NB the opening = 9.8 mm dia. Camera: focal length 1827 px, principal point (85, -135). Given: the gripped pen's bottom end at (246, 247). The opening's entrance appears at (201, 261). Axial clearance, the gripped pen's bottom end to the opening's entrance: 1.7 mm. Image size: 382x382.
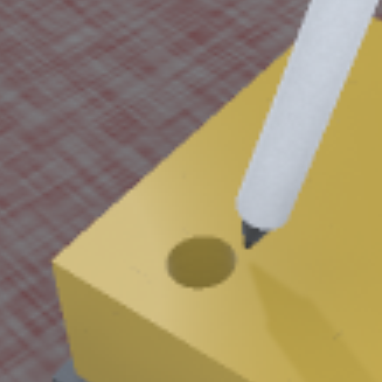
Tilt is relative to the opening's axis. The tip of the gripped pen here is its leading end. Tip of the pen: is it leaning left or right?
Left.
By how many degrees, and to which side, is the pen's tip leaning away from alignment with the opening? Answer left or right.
17 degrees, left
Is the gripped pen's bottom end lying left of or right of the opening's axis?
Right
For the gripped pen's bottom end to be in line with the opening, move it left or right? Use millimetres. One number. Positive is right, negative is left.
-6.5
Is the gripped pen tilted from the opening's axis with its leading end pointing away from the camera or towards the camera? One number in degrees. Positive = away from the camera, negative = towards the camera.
10
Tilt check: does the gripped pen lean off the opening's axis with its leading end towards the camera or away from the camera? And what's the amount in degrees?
10 deg away
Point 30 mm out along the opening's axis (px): (176, 99)
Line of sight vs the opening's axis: 44 deg
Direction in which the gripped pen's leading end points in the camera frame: [-0.17, 0.72, 0.68]
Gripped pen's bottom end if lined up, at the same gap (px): (199, 253)
